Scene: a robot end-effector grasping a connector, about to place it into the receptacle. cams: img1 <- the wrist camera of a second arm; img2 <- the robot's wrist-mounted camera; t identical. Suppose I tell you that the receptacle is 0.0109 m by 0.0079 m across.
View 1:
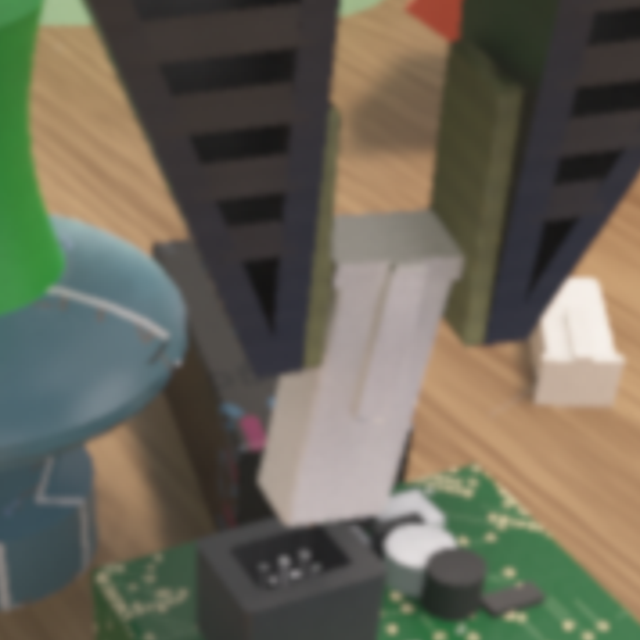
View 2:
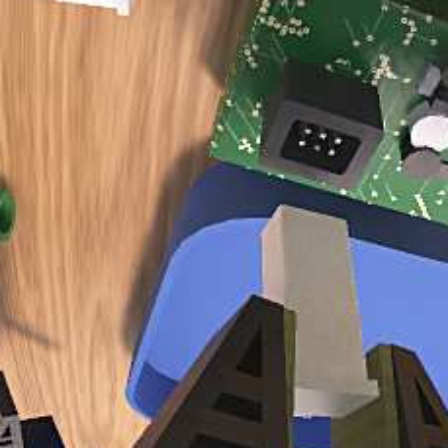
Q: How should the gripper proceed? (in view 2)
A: Tilt the connector's tail end 4.7 deg to the left and 5.8 deg nearer to the camera, pivoting on its tip. Roll it 4.5 deg anticlockwise, as seen from its tail end. Shift the connector 2.3 mm to the right and 5.2 mm nearer to the camera. Then push it straight in.

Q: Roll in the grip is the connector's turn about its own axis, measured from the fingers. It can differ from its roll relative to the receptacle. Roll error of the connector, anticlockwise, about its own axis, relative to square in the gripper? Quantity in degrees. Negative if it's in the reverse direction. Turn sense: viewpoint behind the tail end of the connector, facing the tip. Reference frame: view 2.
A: 6.4

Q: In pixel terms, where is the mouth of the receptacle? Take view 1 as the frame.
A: (290,555)

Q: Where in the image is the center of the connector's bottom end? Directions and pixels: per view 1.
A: (320,498)

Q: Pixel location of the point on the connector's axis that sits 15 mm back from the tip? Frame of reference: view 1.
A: (354,362)

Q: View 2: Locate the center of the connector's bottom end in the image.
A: (303,226)

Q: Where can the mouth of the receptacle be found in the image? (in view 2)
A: (320,148)

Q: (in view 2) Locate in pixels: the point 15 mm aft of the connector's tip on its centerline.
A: (311,318)

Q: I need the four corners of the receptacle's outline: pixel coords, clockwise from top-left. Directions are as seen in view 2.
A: (295,117), (363,139), (342,176), (277,156)

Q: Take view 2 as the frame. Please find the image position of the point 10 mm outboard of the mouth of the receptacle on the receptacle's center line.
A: (320,193)

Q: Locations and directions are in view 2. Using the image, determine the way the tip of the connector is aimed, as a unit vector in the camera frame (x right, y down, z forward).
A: [-0.08, -0.68, 0.73]

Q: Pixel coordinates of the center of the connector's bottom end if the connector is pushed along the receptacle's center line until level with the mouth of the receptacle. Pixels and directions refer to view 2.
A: (304,173)

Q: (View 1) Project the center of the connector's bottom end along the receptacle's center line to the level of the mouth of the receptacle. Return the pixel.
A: (313,588)
